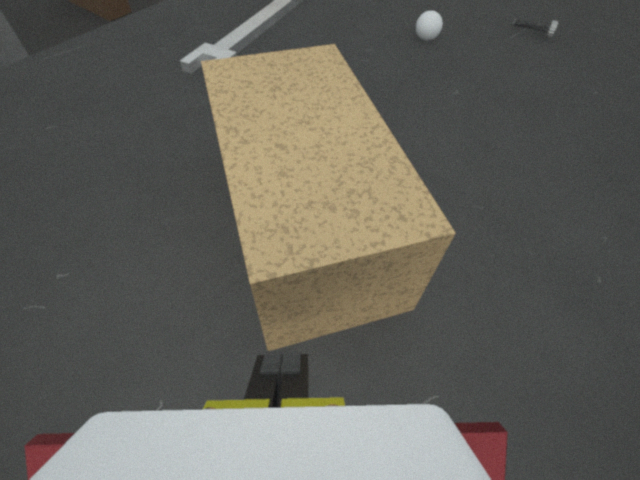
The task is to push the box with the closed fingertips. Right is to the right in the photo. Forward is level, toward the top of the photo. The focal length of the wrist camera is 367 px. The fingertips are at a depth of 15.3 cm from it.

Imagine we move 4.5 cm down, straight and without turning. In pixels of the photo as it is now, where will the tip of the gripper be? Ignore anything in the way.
(288, 402)

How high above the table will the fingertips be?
1.8 cm

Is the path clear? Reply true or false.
true

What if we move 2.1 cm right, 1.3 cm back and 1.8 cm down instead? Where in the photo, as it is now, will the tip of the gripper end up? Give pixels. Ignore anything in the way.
(332, 421)

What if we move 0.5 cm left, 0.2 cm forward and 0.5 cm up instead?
(270, 371)

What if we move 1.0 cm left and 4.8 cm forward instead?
(268, 277)

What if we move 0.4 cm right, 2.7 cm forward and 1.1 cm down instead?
(295, 328)

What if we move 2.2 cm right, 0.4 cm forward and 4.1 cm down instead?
(331, 392)

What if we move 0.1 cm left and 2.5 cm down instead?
(284, 393)

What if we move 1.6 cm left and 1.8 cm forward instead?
(248, 337)

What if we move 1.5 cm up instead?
(281, 368)
